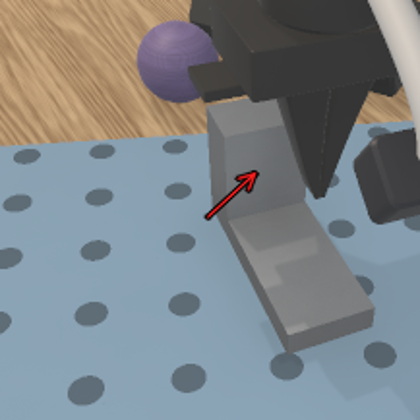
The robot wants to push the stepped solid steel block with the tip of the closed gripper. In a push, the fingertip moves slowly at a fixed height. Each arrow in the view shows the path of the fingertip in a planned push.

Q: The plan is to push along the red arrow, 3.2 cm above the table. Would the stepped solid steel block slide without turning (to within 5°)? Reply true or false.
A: false
